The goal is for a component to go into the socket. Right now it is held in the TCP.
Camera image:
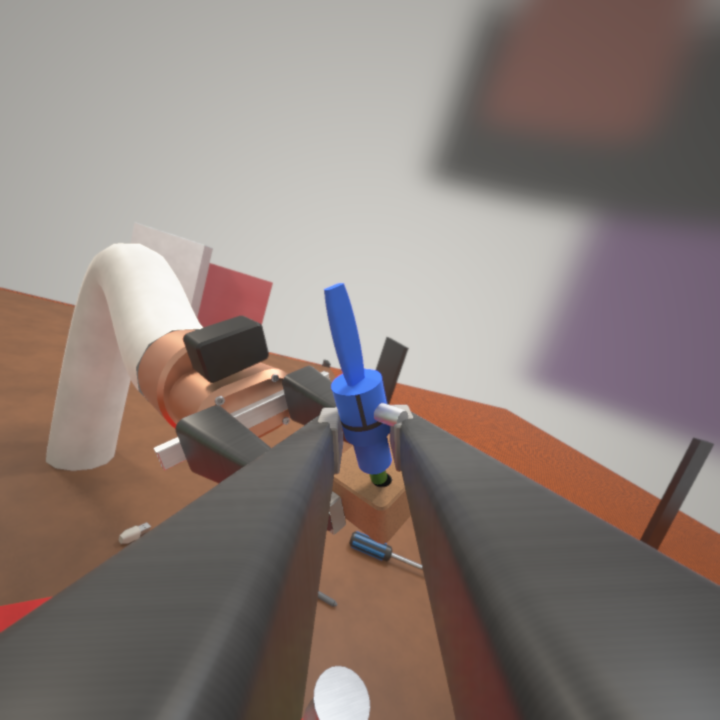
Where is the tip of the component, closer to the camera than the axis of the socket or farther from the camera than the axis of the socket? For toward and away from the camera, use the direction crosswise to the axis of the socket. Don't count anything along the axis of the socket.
closer
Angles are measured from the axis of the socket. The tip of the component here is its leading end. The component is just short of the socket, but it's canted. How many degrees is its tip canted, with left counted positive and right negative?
-9°
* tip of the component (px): [378, 477]
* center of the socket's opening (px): [381, 479]
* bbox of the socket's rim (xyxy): [372, 472, 391, 486]
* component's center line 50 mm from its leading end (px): [346, 340]
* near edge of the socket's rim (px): [382, 486]
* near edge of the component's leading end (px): [378, 484]
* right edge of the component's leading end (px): [387, 476]
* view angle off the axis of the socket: 45°
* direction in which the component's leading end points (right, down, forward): [0.19, 0.89, 0.42]
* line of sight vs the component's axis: 45°
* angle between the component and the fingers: 73°
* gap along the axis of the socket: 2 mm
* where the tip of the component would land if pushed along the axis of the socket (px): [378, 481]
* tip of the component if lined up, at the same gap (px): [381, 475]
